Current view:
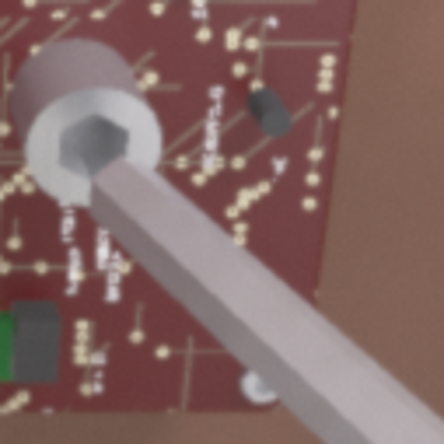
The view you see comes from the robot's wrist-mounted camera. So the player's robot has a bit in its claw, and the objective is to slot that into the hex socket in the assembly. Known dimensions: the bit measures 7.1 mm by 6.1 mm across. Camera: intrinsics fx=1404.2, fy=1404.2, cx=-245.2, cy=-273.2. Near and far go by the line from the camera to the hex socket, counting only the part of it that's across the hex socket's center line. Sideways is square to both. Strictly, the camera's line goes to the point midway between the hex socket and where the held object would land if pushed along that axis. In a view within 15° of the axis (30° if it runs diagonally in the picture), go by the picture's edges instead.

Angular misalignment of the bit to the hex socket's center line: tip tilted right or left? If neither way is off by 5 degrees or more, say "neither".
left
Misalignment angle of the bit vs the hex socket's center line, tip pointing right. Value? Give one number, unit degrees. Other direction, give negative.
-20
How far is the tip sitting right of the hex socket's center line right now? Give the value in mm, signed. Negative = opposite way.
0.5
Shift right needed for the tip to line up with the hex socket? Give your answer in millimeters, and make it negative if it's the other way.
-0.5
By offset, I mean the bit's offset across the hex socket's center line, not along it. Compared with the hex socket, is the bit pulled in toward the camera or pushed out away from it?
Pulled in
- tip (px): (115, 186)
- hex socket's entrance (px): (93, 147)
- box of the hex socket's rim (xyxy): [58, 115, 129, 179]
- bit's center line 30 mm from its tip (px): (359, 410)
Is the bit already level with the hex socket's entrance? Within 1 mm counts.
no
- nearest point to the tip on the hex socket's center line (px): (113, 197)
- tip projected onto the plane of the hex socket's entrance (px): (95, 137)
